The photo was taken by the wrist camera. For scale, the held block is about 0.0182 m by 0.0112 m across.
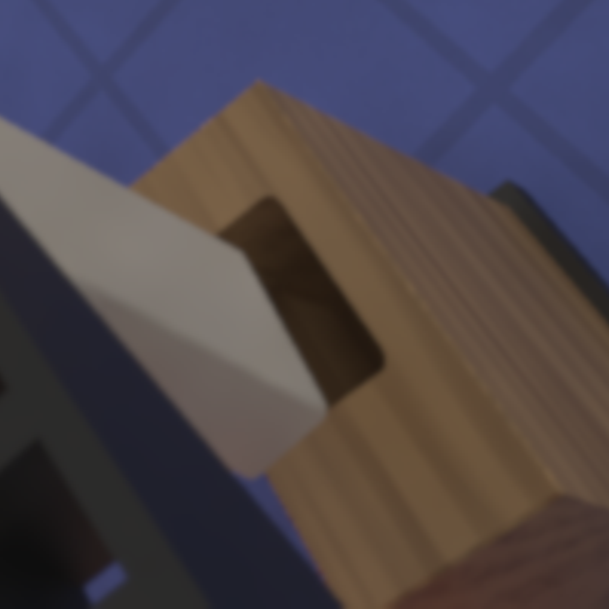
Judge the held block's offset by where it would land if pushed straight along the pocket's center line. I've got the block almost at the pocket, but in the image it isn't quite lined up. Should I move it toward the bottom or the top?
top
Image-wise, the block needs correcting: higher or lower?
Higher
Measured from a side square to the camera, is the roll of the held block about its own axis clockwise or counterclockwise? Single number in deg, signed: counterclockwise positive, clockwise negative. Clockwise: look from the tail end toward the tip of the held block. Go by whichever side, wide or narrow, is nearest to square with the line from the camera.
-34
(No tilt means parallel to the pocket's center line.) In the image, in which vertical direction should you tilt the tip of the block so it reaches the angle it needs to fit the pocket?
Up
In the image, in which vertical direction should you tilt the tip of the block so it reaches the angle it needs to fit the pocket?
Up
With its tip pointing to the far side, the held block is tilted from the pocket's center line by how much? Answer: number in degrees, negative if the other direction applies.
-13
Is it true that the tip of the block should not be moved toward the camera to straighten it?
Yes
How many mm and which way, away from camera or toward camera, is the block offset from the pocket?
4.0 mm toward the camera.
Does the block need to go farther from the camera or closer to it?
Farther from the camera, by 4.0 mm.
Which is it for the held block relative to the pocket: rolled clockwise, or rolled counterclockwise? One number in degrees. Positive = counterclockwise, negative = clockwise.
2
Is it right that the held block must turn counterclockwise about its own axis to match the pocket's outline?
No
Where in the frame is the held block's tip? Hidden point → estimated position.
(250, 362)
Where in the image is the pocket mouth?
(286, 303)
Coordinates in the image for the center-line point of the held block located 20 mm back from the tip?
(95, 279)
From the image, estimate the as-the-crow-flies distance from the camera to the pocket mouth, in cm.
18.4 cm
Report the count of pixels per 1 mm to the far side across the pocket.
9.6
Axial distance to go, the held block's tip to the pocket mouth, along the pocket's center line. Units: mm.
12.0 mm
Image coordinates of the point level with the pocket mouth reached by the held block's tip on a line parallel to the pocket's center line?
(316, 386)
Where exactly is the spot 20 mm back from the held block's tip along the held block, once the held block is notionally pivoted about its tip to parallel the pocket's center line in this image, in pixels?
(128, 319)
